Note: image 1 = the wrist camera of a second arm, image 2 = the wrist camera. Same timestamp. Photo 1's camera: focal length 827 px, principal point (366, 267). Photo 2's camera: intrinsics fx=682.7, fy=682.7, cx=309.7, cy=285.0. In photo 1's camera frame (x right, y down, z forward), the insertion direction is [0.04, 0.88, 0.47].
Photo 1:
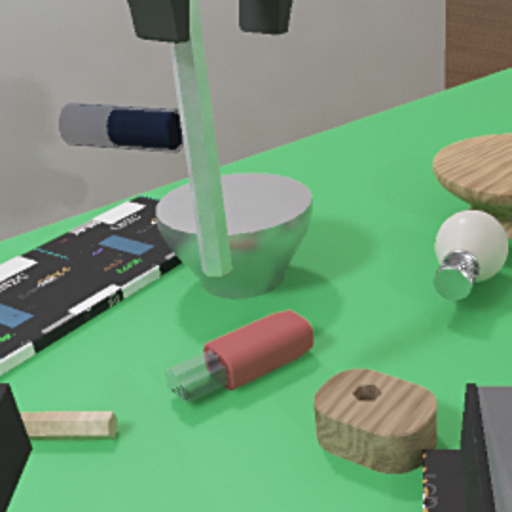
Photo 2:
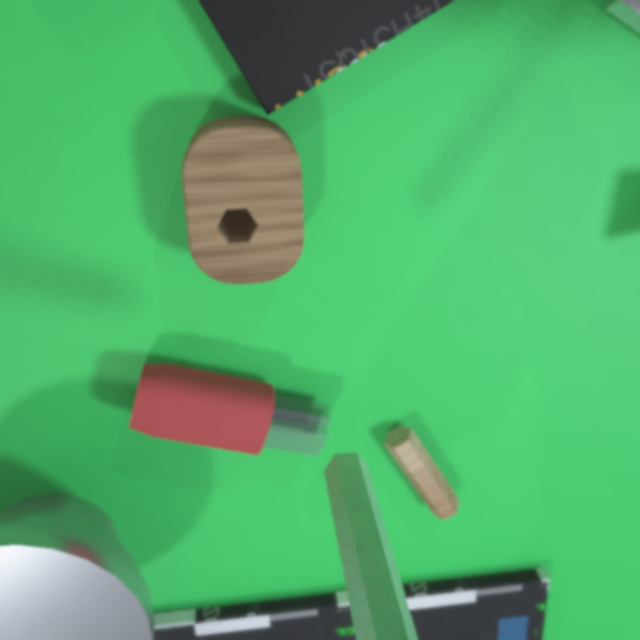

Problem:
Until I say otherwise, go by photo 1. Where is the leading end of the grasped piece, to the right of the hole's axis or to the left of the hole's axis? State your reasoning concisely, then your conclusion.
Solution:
Tip at (217, 271), hole at (367, 392)
Gap along the axis ≈ 38.5 mm
Pushed straight in, it lands at (233, 388)
Its miss has a component of 133.0 px to the left
Scale that way ≈ 3.5 px/mm
Offset = 133.0 / 3.5 = 38.0 mm
Answer: Left
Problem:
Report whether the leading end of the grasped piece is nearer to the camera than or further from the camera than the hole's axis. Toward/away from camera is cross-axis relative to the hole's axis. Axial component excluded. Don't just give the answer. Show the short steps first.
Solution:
Photo 1: tip at (217, 271), hole at (367, 392)
Photo 2: tip at (345, 467), hole at (237, 226)
Let g be the gap along the axis, d the offset away from photo 1's camera, and s the offset to the right in photo 1
s ≈ -38.0 mm
In photo 1 it looks 33.6 mm out along the axis: 0.8 g + 0.59 d + 0.06 s = 33.6
In photo 2 it looks 18.8 mm across the axis (right is positive): -0.75 d - 0.66 s = 18.8
Solving: g = 38.7 mm, d = 8.4 mm
Answer: Further
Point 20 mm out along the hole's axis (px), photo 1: (364, 332)
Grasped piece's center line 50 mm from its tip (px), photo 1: (192, 87)
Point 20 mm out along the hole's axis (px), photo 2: (237, 258)
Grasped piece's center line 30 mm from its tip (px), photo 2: (377, 599)
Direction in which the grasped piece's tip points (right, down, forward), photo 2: [-0.10, -0.38, 0.92]
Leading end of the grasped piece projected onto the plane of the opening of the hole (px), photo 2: (320, 364)
